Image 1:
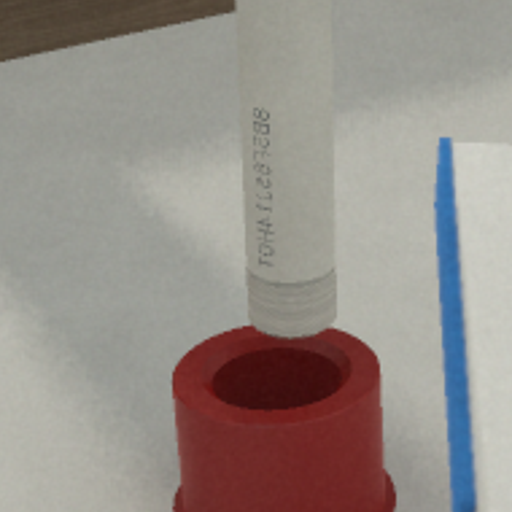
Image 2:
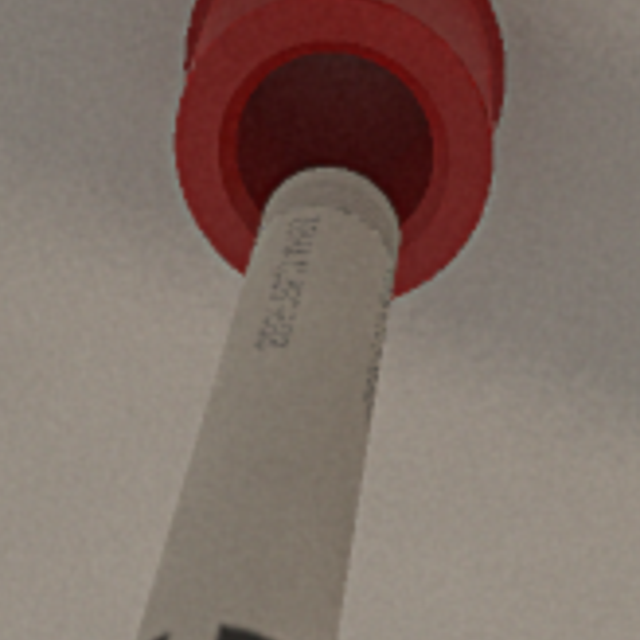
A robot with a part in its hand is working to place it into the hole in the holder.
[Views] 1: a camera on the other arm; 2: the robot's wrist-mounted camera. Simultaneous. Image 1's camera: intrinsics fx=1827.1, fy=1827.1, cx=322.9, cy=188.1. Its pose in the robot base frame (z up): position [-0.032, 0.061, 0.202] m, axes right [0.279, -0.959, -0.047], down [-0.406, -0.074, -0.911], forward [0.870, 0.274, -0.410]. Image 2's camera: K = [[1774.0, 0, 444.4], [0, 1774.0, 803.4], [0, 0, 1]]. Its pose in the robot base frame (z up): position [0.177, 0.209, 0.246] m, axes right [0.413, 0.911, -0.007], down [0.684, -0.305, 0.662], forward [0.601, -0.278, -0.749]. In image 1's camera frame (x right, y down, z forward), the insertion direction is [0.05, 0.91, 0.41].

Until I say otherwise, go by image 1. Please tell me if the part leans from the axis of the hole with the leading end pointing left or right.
Left
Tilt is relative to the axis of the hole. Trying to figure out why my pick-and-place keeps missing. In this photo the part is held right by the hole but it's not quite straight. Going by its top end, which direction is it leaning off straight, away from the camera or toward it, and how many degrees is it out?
Toward the camera, 2°
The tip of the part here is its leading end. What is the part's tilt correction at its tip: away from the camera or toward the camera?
The tip needs 2° toward the camera.
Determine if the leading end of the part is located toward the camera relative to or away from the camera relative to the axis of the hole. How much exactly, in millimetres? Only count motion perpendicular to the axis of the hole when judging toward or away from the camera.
3.9 mm away
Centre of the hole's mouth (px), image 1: (276, 370)
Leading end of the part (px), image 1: (292, 319)
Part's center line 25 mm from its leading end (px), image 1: (289, 199)
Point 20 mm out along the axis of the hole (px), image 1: (269, 275)
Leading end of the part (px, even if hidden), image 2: (331, 232)
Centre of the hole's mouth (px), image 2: (334, 160)
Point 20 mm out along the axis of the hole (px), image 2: (324, 228)
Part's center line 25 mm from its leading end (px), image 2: (310, 327)
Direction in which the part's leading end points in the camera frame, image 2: [0.05, -0.66, 0.75]
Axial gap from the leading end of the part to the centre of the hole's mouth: 8.6 mm
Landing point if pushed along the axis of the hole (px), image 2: (335, 203)
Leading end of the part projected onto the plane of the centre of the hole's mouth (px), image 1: (295, 359)
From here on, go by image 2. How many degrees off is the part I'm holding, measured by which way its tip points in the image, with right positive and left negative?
2°
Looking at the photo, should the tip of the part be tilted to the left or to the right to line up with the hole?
To the left.
